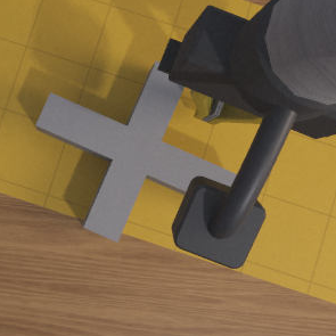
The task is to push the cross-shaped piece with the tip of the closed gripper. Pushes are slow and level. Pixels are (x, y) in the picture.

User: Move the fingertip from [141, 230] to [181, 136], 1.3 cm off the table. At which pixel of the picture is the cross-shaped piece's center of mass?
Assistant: [134, 152]

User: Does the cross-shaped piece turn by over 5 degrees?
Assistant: Yes.
